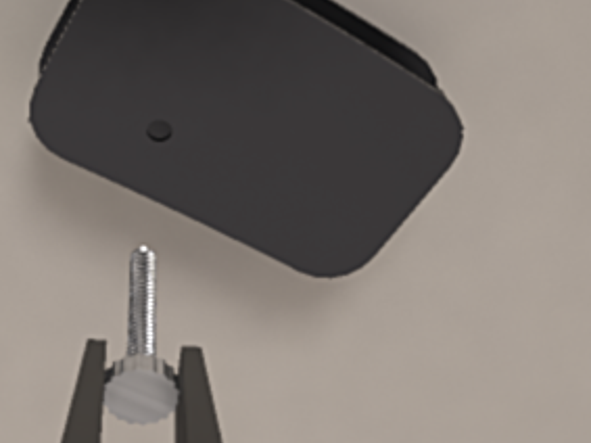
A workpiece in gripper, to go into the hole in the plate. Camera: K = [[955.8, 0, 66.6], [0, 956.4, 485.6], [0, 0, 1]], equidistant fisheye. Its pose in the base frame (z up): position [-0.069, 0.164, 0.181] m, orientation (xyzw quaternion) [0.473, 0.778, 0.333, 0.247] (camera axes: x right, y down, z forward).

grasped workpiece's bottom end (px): (143,257)
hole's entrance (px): (159,131)
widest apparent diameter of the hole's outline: 26 px
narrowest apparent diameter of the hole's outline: 22 px
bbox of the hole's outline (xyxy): [146, 119, 172, 142]
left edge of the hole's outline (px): (146,131)
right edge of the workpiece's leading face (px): (156,257)
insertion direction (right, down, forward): [0.07, -0.75, 0.66]
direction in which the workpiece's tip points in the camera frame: [0.07, -0.75, 0.66]
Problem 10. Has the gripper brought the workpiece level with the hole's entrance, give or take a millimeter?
no
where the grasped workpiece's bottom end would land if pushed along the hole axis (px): (144,120)
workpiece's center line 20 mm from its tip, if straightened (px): (141,345)
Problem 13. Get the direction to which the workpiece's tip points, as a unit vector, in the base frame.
[0.00, 0.00, -1.00]
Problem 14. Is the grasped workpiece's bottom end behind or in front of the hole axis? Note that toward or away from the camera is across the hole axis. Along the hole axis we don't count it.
in front
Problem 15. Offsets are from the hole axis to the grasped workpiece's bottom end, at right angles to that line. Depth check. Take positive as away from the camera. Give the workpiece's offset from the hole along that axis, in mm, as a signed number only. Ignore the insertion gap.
-2
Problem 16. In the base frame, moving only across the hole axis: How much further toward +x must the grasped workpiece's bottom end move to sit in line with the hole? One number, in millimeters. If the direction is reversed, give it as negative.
1
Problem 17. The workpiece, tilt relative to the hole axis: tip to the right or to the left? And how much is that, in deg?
0°
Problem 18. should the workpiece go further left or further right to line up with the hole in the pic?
further right
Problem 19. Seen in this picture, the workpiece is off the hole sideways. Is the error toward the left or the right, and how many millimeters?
Toward the left, 3 mm
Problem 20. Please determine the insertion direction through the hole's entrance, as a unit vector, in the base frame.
[0.00, 0.00, -1.00]
